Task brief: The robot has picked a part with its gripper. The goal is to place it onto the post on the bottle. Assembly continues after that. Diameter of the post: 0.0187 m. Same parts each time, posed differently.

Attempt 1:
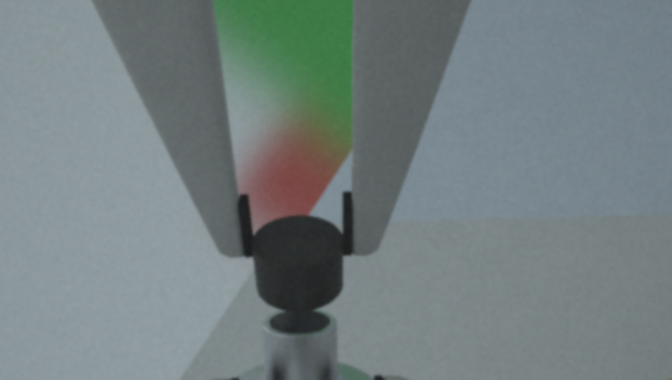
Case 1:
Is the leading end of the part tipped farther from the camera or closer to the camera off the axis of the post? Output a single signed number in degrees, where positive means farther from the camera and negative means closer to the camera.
19
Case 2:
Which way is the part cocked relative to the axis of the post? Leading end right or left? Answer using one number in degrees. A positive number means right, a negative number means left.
1
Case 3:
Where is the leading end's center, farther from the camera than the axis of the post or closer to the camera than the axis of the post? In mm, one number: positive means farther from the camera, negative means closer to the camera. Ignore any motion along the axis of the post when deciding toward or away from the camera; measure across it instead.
6
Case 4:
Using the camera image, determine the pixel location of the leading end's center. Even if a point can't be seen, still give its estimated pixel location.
(299, 284)

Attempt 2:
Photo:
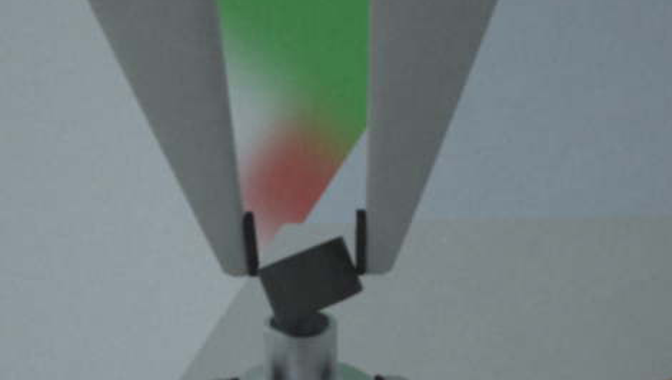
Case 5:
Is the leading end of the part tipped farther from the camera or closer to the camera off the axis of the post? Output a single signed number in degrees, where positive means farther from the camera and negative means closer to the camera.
-18
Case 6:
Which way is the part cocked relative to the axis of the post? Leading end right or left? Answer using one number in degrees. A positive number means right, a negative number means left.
20
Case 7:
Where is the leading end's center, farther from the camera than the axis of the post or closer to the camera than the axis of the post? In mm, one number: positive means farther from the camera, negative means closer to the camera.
-6
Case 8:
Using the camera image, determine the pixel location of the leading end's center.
(320, 306)

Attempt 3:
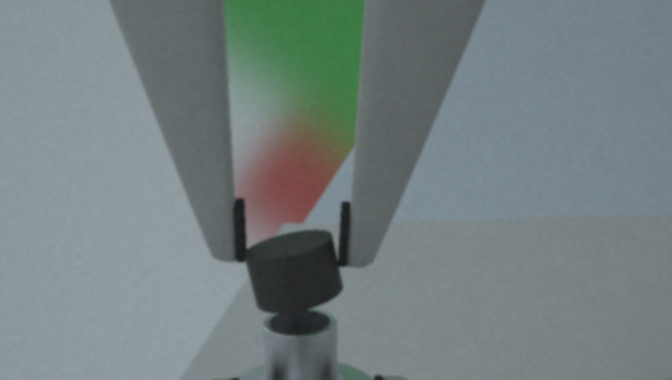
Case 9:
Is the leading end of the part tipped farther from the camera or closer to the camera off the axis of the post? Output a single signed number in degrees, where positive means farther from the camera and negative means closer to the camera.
-1
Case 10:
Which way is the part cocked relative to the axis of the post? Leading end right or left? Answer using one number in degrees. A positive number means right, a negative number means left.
11
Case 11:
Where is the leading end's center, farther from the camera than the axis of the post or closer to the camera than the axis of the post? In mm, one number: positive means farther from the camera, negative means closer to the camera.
2
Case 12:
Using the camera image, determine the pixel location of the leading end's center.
(299, 296)

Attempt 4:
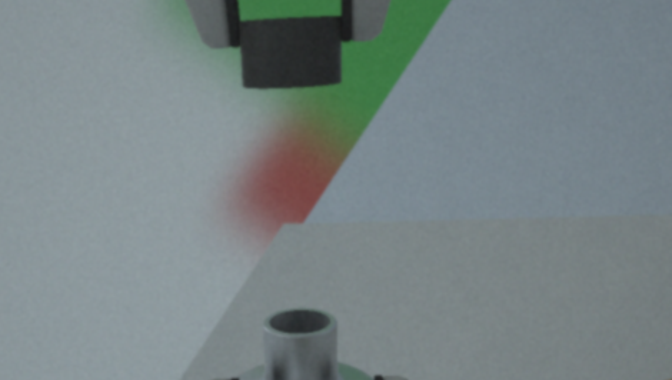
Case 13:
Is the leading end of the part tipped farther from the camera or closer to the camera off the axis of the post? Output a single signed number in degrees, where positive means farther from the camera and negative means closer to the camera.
0
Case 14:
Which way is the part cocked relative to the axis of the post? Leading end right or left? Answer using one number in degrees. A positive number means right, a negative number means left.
0
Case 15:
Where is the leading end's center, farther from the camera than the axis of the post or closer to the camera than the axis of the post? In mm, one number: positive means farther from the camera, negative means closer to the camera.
0
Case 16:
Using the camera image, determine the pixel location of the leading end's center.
(291, 84)

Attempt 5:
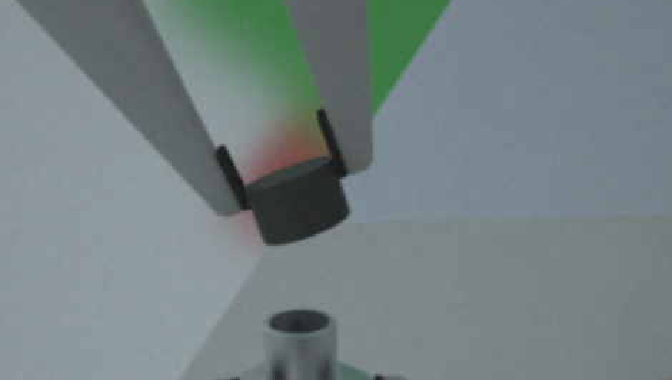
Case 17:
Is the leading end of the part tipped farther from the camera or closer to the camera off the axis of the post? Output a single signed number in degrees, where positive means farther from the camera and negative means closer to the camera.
-1
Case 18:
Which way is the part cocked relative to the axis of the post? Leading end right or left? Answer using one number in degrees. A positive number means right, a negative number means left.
18
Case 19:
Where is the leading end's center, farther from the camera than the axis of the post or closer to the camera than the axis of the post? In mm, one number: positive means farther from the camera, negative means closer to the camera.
1
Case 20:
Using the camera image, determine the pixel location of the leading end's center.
(306, 227)
